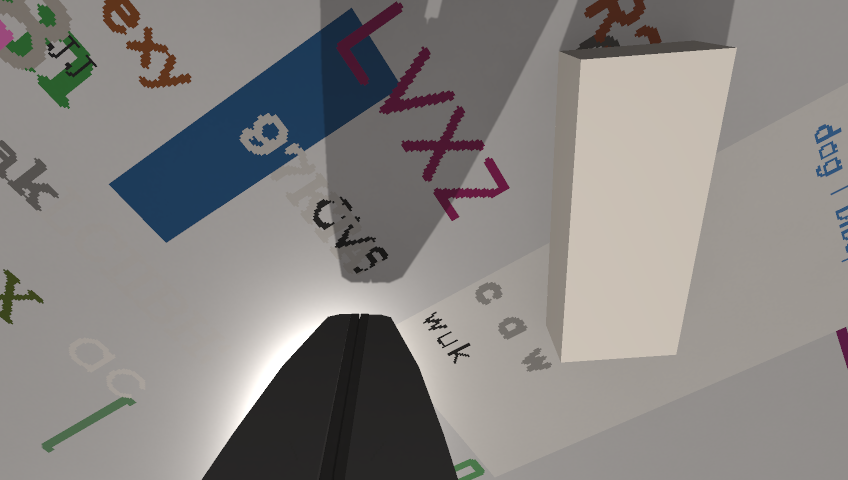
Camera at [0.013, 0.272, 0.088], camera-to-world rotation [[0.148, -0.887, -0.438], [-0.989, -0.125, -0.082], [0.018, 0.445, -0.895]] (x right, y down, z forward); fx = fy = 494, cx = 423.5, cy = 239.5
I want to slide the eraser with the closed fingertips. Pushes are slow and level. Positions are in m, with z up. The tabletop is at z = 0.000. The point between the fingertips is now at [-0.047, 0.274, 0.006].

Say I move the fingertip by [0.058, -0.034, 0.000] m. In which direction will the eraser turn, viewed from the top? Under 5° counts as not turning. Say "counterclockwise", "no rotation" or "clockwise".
clockwise

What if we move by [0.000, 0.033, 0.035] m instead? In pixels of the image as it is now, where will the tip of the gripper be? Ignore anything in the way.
[91, 447]
